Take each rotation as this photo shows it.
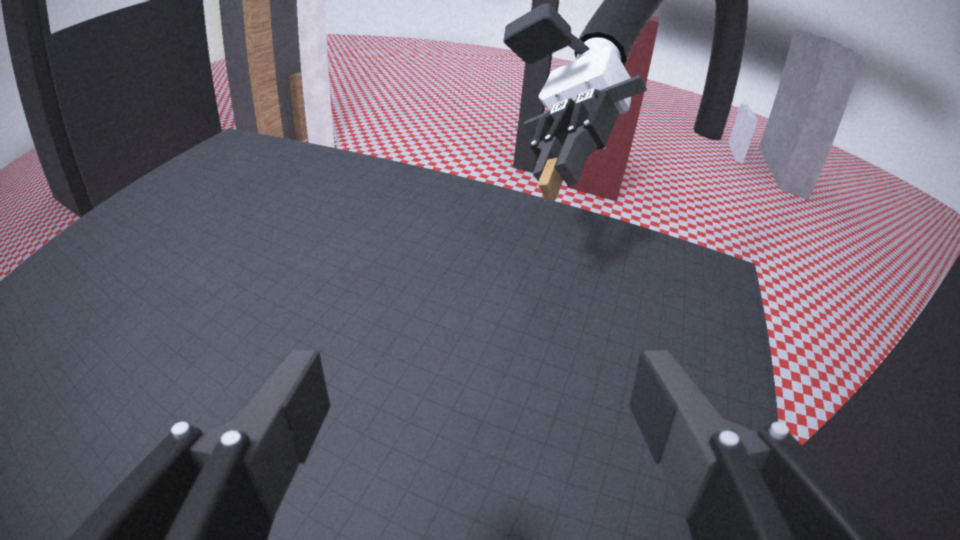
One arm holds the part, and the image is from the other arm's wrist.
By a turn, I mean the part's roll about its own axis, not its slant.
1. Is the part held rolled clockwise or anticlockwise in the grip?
Clockwise
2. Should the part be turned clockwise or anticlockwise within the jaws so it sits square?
Anticlockwise
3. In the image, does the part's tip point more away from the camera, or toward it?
Toward
